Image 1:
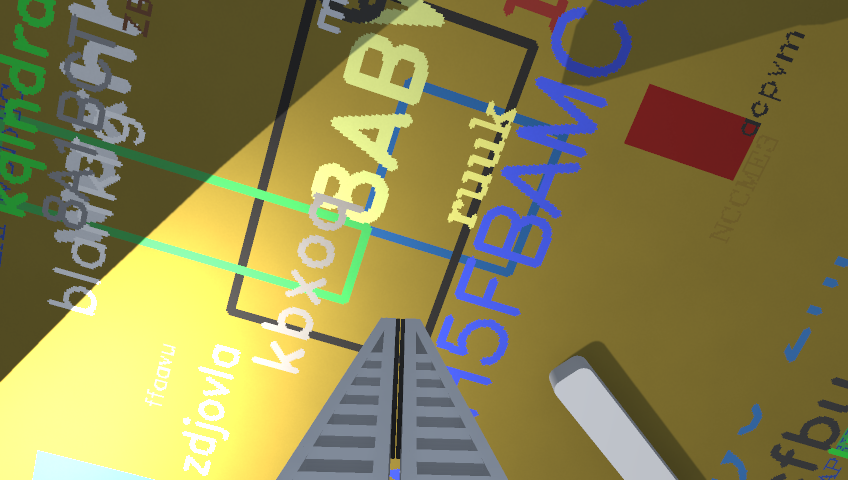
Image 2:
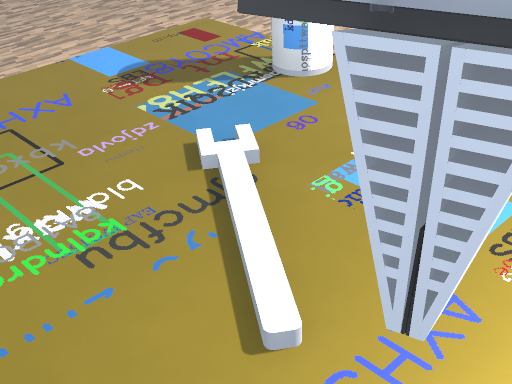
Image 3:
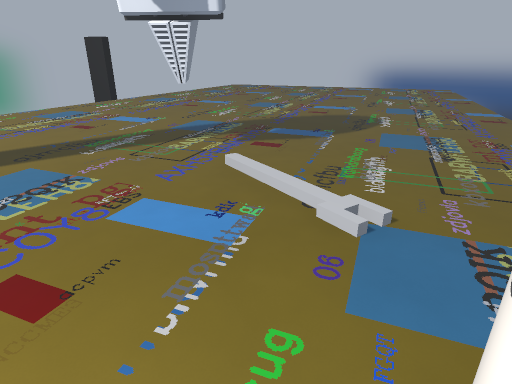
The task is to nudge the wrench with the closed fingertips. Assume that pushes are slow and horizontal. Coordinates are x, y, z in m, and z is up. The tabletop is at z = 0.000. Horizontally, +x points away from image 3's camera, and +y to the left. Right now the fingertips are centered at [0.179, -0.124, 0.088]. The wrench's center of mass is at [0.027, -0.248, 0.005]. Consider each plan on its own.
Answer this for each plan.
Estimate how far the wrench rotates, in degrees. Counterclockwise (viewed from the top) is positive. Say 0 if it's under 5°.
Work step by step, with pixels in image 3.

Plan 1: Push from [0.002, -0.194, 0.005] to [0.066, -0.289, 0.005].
Center of mass: [290, 185]
Path: [230, 195] to [326, 172]
Looking along the push, its line passes 0.010 m left of the center of mass.
Pushing on the left turns it clockwise.
Answer: -37

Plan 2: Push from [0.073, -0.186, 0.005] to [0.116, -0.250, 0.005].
Center of mass: [290, 185]
Path: [228, 169] to [285, 158]
Looking along the push, its line passes 0.073 m left of the center of mass.
Pushing on the left turns it clockwise.
Answer: -30

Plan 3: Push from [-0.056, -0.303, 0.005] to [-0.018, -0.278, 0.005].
Center of mass: [290, 185]
Path: [383, 226] to [334, 204]
The line of the push goes through the center of mass.
That leaves almost no lever to turn it.
Answer: 0
